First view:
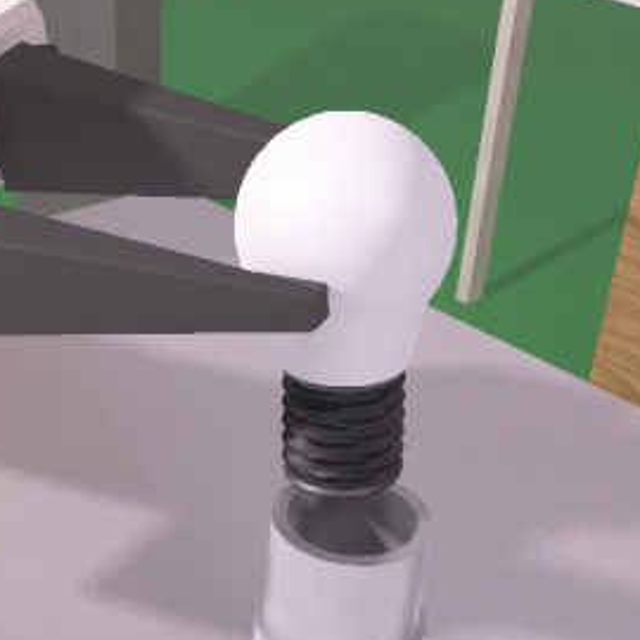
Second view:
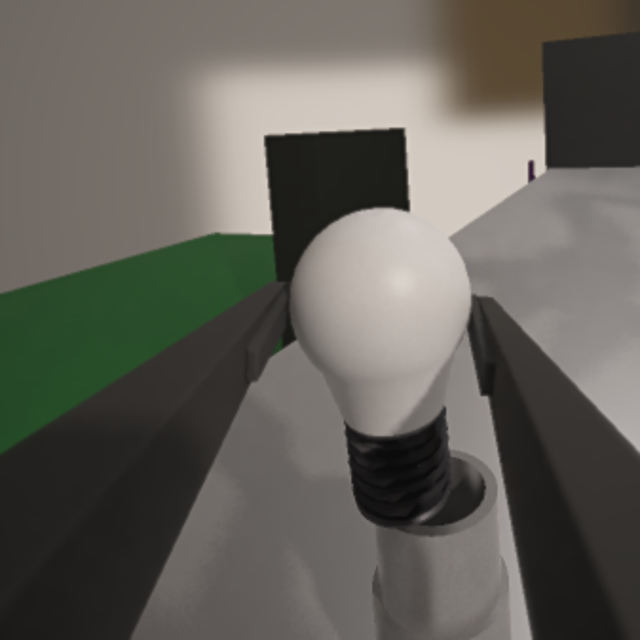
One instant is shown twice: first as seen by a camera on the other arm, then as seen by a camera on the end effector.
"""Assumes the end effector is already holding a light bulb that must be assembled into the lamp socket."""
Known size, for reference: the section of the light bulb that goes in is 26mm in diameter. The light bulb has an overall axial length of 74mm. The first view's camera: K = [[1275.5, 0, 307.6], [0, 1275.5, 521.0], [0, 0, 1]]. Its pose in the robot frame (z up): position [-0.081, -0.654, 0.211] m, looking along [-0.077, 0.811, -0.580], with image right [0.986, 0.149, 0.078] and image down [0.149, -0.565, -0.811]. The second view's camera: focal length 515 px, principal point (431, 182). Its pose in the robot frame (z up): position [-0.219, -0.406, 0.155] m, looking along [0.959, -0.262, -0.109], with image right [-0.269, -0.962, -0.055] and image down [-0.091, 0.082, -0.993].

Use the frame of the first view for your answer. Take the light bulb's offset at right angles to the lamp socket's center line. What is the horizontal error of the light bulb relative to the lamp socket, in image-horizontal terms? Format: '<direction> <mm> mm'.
left 3.2 mm

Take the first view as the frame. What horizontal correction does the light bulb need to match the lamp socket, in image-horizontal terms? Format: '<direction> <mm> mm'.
right 3.2 mm

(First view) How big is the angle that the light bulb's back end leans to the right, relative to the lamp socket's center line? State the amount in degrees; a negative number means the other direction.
-5

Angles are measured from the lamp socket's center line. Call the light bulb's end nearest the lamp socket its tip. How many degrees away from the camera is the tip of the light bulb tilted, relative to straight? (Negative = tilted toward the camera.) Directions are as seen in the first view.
-4°

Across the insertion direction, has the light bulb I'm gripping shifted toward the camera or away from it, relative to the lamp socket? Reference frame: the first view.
It has shifted away from the camera.
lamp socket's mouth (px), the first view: (352, 516)
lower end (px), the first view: (342, 471)
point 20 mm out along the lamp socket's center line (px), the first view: (362, 435)
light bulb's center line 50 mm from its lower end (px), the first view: (345, 244)
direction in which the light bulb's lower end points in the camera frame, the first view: [0.00, 0.85, 0.52]
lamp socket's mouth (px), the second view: (435, 487)
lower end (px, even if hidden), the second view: (403, 489)
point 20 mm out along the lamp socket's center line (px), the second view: (431, 417)
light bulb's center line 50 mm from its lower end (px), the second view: (383, 310)
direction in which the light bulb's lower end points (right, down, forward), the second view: [0.09, 0.97, 0.21]
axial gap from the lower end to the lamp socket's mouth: 4.6 mm
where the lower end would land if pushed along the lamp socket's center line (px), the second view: (404, 505)
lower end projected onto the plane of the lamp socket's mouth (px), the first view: (340, 489)
